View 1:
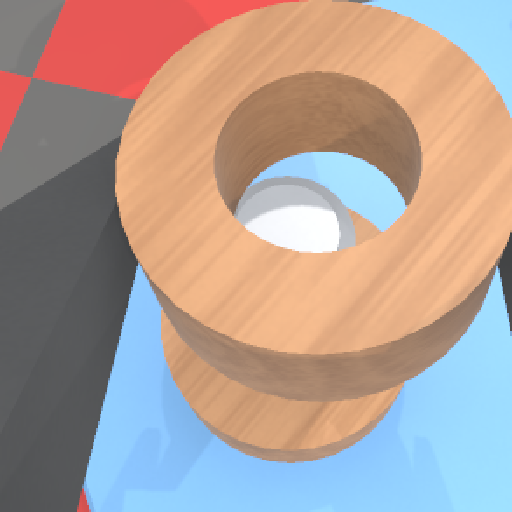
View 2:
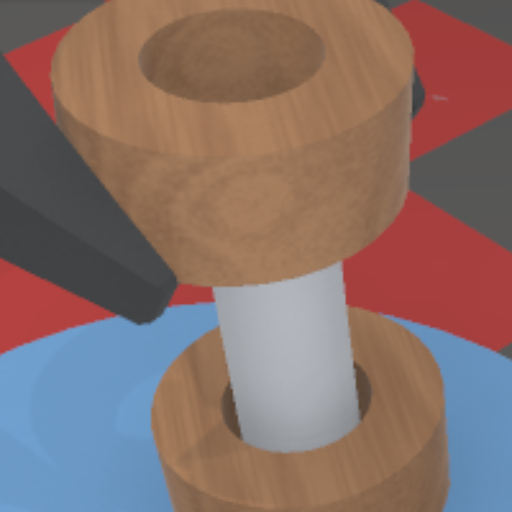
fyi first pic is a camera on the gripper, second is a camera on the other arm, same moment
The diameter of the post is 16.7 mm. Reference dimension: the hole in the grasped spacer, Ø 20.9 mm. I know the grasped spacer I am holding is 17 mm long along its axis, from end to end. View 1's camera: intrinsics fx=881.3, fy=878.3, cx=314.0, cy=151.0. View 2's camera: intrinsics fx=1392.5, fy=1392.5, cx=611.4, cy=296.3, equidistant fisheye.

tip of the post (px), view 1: (286, 233)
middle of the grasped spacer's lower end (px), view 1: (321, 228)
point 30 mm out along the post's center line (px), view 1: (280, 114)
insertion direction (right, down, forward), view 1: [-0.01, 0.43, 0.90]
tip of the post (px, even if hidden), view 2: (262, 174)
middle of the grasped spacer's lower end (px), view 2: (237, 178)
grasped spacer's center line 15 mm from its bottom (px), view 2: (232, 67)
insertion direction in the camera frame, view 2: [-0.03, 0.77, 0.63]
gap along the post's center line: 1.8 mm
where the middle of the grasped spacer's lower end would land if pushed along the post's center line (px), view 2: (239, 191)
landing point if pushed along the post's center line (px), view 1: (321, 233)

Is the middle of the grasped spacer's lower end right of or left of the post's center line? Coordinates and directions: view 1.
right

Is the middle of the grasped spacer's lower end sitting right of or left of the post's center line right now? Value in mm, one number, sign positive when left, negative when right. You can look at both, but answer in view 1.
-4.1

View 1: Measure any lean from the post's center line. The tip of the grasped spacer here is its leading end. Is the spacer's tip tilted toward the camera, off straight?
Yes.

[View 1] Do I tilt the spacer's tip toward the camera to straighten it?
No.

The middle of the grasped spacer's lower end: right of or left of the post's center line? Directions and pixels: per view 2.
left

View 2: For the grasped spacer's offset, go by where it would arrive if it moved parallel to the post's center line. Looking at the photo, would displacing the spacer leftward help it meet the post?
No
